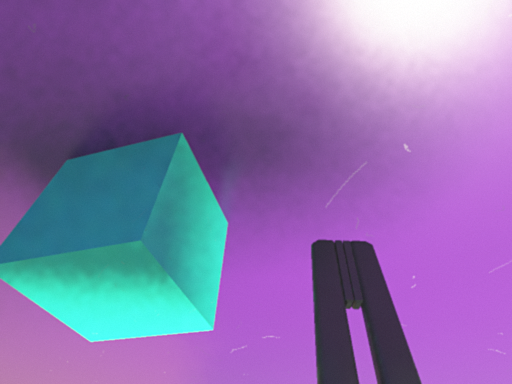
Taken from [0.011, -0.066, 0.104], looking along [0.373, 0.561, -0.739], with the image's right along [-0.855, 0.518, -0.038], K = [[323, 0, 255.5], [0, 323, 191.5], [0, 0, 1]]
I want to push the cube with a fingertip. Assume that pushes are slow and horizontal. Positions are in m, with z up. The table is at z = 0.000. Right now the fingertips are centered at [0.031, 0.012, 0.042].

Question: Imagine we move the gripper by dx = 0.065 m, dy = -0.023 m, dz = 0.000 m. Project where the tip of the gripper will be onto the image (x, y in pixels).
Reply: [129, 263]

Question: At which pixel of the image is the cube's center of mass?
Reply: [135, 239]

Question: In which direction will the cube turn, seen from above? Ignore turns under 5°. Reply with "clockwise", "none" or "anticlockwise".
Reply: anticlockwise
